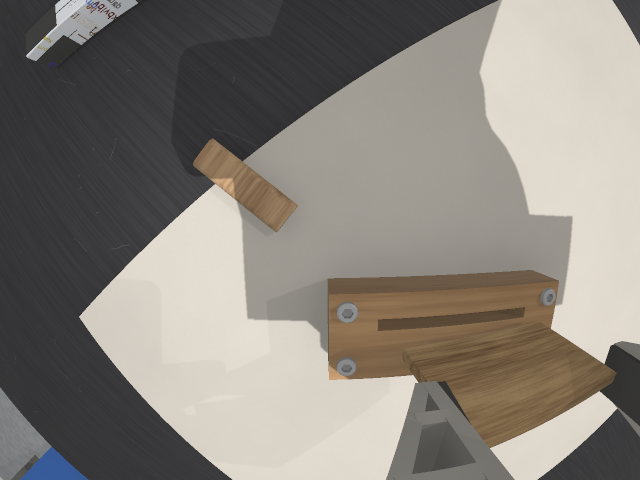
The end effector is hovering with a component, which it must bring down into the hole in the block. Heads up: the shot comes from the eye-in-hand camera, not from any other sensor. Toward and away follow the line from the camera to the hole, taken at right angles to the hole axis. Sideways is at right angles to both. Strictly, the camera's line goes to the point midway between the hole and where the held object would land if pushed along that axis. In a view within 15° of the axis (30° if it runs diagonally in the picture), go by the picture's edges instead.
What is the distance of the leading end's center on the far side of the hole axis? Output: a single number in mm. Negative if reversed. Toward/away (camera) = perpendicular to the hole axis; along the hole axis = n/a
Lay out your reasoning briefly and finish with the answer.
Leading end at (479, 338), hole at (458, 319)
Gap along the axis ≈ 8.1 mm
Pushed straight in, it lands at (469, 328)
Its miss has a component of 13.6 px away from the camera
Scale that way ≈ 2.39 px/mm
Offset = 13.6 / 2.39 = 5.7 mm
Final answer: 5.7

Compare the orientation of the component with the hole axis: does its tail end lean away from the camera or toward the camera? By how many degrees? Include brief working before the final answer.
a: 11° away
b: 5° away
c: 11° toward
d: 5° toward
If it were straight, the component would be seen about 39° from end-on
It's seen about 50° from end-on
Its tail end leans 50 - 39 = 11° away from the camera, so its leading end points toward the camera
Final answer: a

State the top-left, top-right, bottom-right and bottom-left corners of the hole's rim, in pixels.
(378, 319), (525, 306), (523, 317), (377, 331)

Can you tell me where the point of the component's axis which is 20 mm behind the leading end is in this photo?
(519, 373)

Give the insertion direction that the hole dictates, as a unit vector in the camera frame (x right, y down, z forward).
[0.00, -0.14, 0.99]

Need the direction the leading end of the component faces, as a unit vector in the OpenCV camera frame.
[-0.16, -0.23, 0.96]

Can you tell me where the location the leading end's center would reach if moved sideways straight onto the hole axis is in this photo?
(469, 329)
